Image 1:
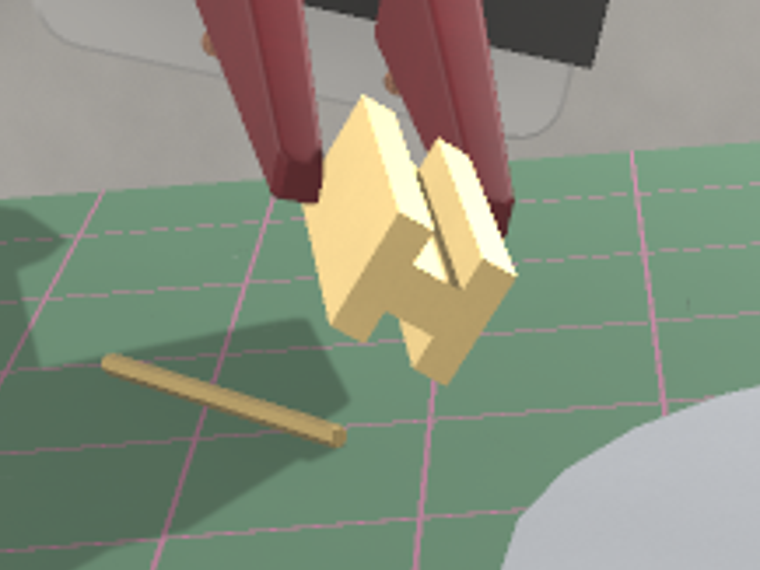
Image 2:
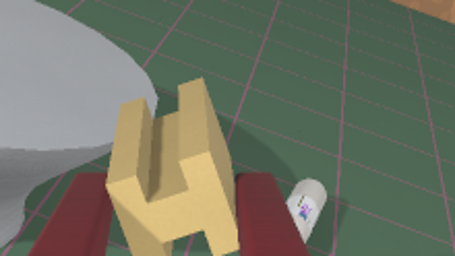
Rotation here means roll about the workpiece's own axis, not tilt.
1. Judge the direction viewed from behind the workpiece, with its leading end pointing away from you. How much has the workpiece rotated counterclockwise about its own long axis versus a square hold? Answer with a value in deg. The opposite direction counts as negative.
19

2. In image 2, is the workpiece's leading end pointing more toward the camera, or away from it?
away
